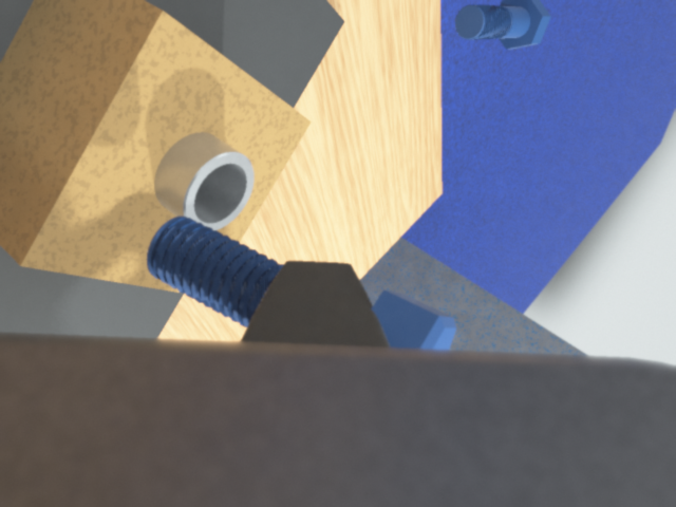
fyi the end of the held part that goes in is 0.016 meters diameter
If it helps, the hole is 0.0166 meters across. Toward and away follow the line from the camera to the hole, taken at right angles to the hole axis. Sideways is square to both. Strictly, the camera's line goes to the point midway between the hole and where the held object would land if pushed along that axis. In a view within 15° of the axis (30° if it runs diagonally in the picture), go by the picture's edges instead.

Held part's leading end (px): (170, 246)
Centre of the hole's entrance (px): (221, 194)
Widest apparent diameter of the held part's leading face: 64 px
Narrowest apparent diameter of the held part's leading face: 38 px
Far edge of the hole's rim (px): (236, 207)
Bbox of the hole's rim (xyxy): [194, 163, 246, 223]
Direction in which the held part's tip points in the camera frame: [-0.84, -0.39, 0.37]
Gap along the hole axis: 5.6 mm
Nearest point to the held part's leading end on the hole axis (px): (236, 204)
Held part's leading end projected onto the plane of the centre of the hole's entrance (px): (155, 234)
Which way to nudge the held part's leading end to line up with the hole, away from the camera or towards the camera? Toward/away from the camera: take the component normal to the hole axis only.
Away
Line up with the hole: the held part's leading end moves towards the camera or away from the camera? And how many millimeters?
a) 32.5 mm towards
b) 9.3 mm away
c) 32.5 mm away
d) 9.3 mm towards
b
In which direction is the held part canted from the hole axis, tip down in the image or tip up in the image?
Down
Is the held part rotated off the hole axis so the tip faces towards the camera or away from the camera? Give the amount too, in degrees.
Towards, 4.6°
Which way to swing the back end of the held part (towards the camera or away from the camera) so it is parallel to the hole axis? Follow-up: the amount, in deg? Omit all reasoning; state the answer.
Towards, 4.6°
